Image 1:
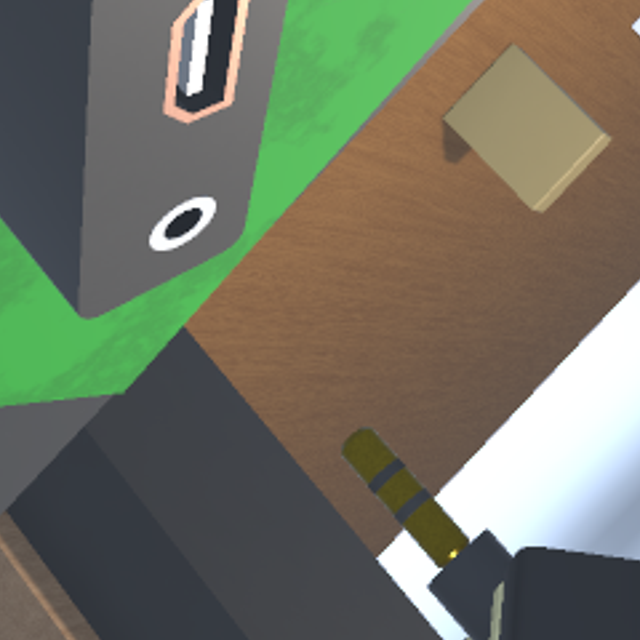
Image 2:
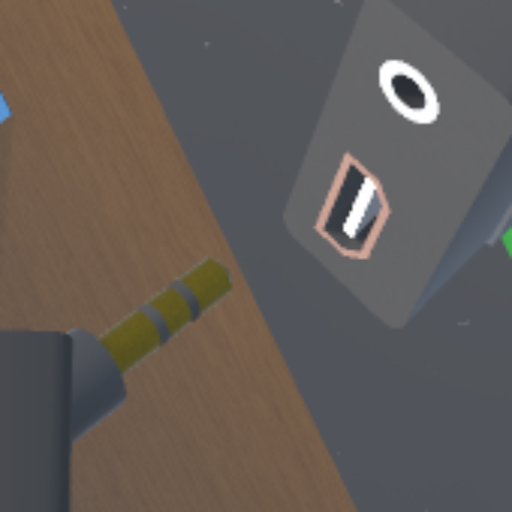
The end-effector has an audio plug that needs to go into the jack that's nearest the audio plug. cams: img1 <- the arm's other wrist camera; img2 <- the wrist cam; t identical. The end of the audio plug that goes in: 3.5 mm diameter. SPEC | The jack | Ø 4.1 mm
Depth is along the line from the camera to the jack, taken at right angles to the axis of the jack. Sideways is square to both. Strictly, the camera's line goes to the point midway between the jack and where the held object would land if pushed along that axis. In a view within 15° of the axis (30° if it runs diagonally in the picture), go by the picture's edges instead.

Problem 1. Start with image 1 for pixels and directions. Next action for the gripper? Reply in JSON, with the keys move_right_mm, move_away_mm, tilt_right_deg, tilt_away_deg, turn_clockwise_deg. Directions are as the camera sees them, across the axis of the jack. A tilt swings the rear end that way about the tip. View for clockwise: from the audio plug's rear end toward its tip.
{"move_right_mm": 0.8, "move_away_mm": 0.5, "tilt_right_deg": -1, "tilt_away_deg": -6, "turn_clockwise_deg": 0}
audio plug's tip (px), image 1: (352, 436)
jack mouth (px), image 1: (183, 223)
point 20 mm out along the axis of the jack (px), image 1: (313, 376)
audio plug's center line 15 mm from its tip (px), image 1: (465, 566)
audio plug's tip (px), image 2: (221, 272)
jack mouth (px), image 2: (408, 92)
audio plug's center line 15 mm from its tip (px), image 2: (87, 373)
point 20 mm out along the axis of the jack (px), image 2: (267, 216)
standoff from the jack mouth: 27 mm
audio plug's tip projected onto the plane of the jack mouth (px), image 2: (415, 99)
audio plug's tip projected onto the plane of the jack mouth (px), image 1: (174, 227)
